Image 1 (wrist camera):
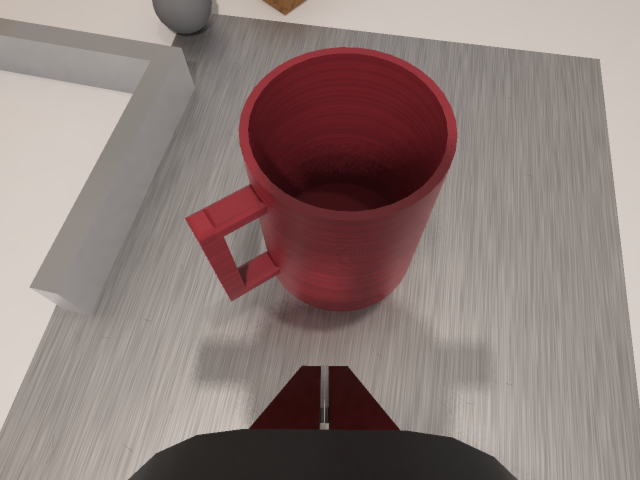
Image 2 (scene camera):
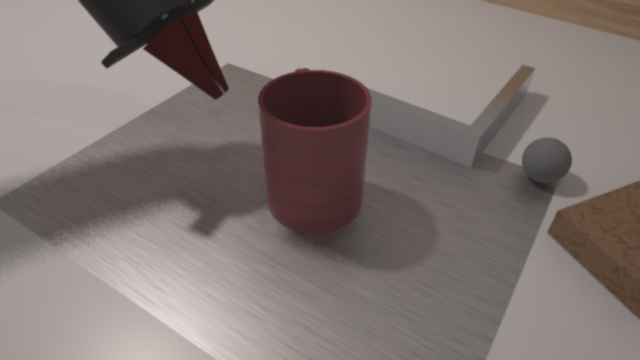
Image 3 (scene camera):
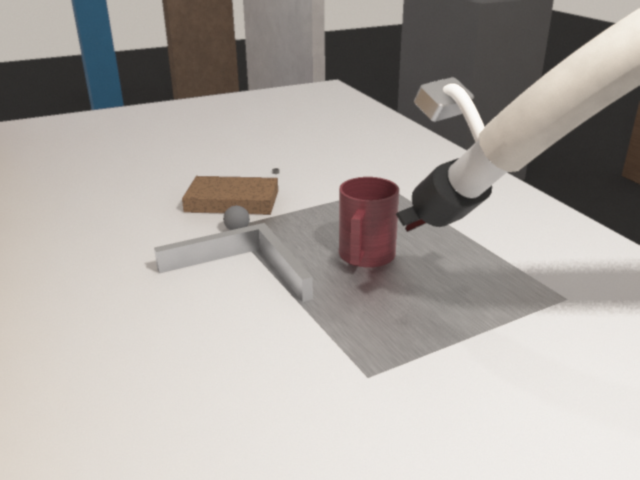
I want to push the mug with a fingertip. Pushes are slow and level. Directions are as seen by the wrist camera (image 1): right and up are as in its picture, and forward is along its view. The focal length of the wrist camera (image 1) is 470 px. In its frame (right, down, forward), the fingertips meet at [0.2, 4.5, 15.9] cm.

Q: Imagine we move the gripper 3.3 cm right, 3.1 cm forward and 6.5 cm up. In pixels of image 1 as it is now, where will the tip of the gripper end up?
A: [406, 190]

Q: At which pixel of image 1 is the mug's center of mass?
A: [331, 209]

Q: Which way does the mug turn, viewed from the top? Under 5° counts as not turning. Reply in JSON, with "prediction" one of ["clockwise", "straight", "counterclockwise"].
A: {"prediction": "counterclockwise"}
